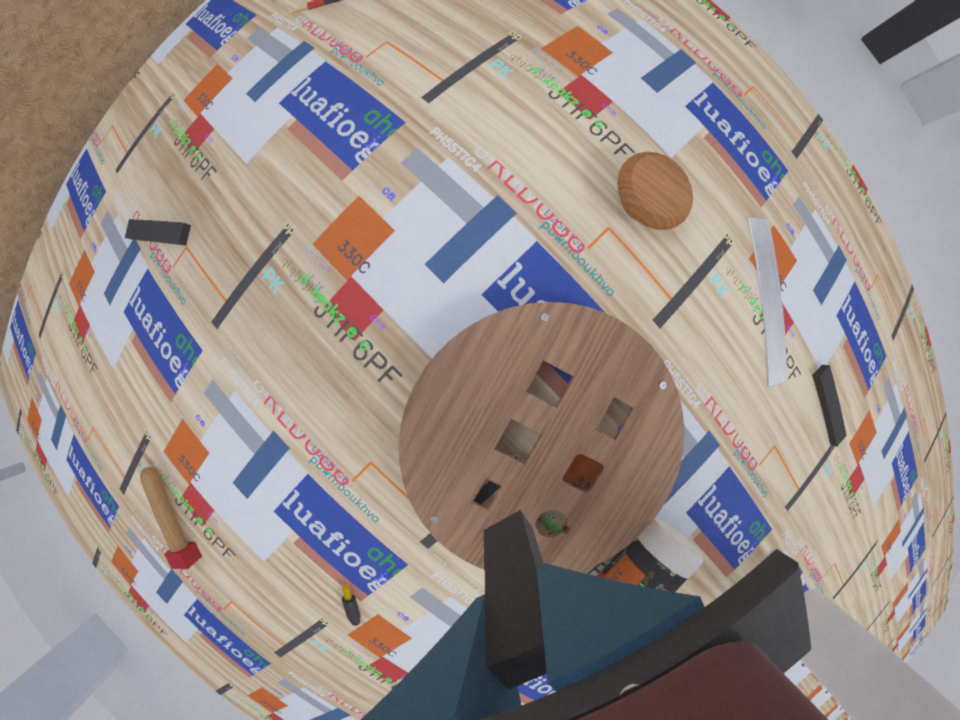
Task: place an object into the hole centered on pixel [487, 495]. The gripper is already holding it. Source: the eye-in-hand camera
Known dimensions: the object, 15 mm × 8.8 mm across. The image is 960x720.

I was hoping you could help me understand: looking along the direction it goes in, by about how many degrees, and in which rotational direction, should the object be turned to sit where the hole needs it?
31° counterclockwise
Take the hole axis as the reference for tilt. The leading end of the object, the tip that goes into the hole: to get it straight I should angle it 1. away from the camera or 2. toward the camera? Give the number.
2
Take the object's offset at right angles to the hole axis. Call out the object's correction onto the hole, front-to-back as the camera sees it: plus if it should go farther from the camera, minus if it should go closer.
+17 mm
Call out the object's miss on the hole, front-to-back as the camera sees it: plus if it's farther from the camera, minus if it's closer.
-17 mm
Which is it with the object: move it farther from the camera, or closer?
Move it farther from the camera, 17 mm.
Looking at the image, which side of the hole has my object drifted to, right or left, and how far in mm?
Right, 8 mm
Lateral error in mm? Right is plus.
8 mm
